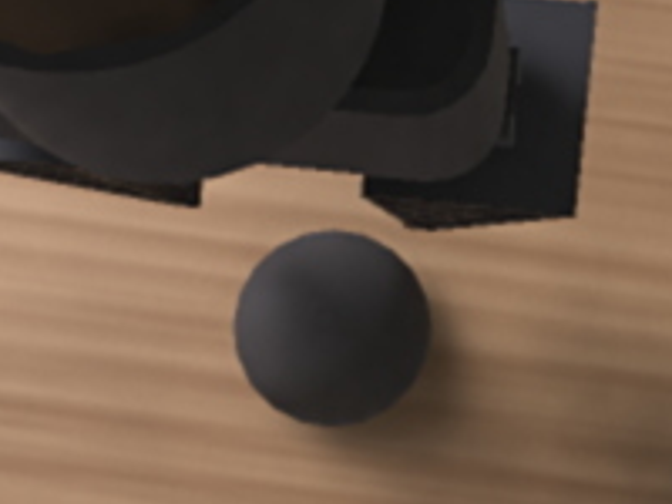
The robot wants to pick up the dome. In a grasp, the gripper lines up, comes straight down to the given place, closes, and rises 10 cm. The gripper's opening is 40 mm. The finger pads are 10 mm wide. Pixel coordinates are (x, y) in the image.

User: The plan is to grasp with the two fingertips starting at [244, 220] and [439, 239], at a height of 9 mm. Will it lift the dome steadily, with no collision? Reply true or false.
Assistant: false
